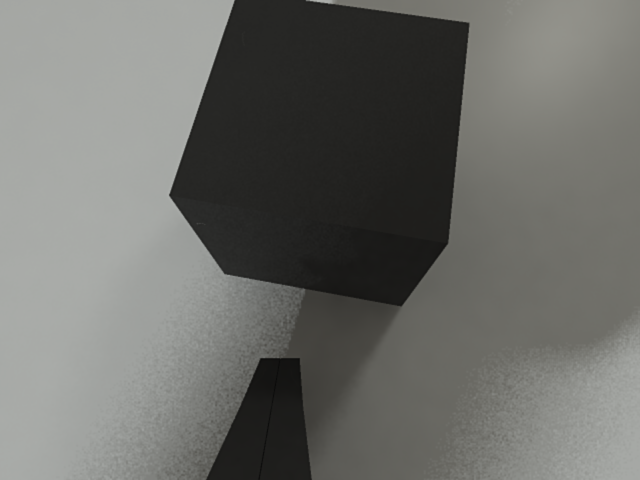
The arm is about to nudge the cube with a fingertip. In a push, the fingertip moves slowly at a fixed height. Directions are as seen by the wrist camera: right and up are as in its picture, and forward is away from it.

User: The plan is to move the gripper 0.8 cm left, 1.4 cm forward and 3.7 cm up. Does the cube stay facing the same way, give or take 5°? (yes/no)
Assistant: no

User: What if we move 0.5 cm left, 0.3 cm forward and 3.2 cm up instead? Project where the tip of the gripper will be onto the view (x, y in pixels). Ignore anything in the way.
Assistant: [264, 252]

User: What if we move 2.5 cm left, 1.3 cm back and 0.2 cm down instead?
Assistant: [159, 412]
